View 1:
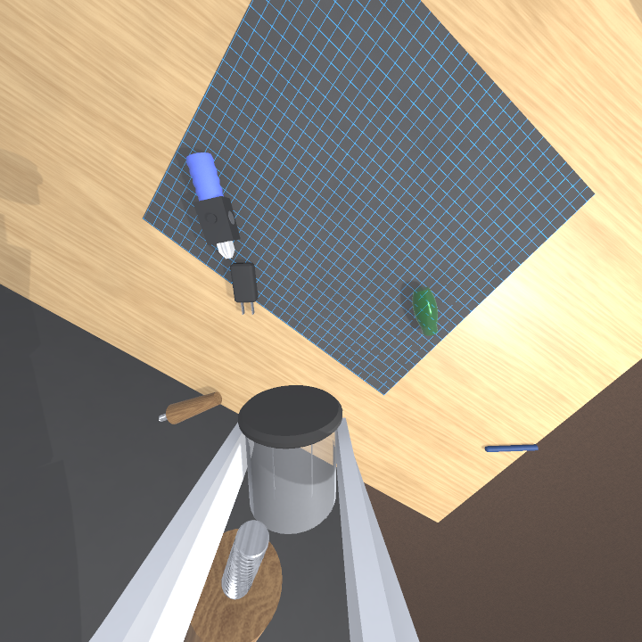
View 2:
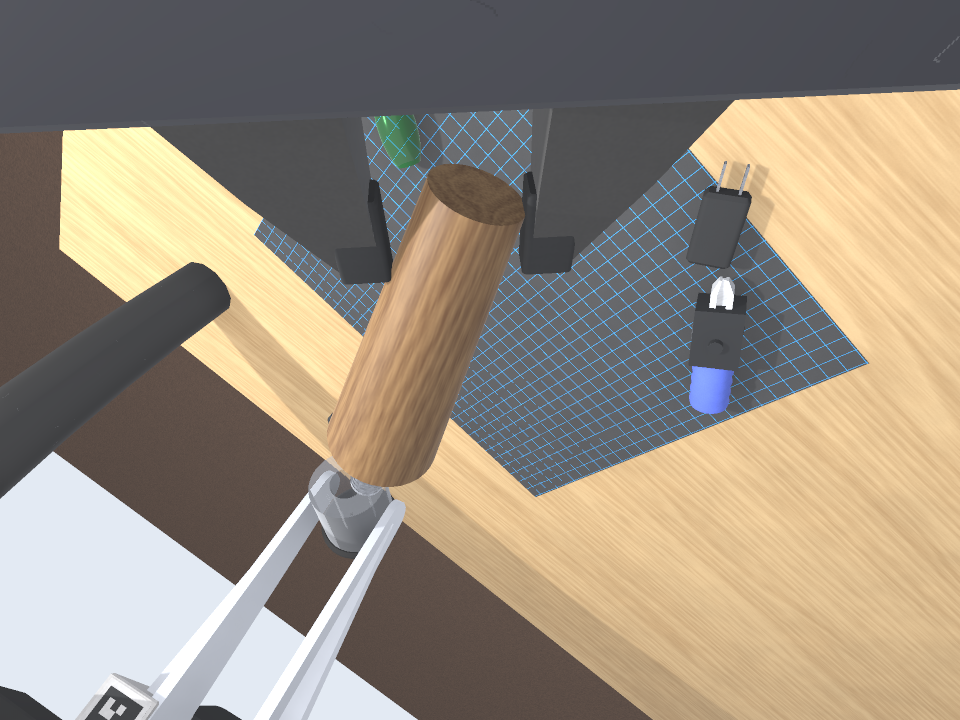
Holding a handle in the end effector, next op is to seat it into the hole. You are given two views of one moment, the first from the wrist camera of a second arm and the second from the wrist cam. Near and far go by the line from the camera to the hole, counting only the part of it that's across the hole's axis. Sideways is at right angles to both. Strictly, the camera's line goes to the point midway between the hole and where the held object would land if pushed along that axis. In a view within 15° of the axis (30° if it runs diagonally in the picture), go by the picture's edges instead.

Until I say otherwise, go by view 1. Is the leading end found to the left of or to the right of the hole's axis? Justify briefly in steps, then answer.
Leading end at (253, 537), hole at (293, 492)
Gap along the axis ≈ 12.9 mm
Pushed straight in, it lands at (250, 500)
Its miss has a component of 43.5 px to the left
Scale that way ≈ 3.6 px/mm
Offset = 43.5 / 3.6 = 12.1 mm
Answer: left
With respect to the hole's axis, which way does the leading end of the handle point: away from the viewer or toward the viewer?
toward
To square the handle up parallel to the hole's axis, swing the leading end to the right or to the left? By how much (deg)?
16 degrees left
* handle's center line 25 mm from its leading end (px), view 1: (236, 582)
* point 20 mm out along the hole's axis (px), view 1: (294, 547)
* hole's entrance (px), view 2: (347, 482)
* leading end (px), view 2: (366, 481)
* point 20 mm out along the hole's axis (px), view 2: (334, 447)
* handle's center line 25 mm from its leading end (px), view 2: (384, 434)
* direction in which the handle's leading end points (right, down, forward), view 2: [-0.33, 0.66, 0.67]
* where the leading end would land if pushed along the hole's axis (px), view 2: (373, 503)
